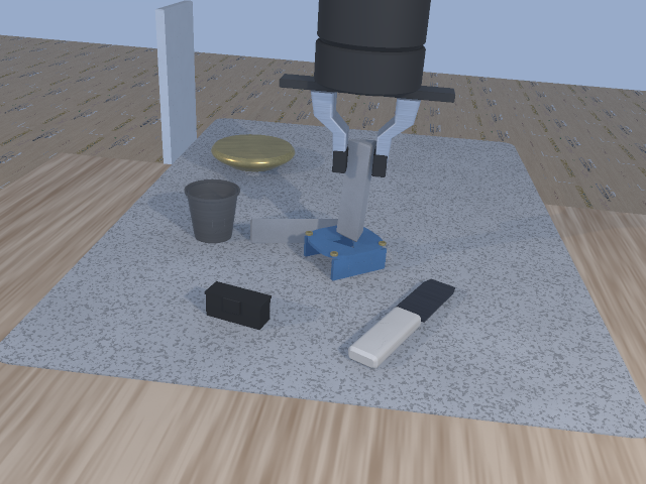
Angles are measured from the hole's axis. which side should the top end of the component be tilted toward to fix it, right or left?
left

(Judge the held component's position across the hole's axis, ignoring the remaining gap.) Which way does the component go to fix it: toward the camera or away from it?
Toward the camera, 3.4 mm.

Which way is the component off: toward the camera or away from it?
Away from the camera, 3.4 mm.

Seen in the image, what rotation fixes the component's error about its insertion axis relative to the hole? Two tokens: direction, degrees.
anticlockwise 16

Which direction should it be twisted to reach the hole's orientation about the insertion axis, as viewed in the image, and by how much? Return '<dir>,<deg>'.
counterclockwise,16

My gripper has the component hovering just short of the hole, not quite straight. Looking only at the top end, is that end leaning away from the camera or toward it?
Away from the camera.

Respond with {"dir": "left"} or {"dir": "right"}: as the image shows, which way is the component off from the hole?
{"dir": "right"}
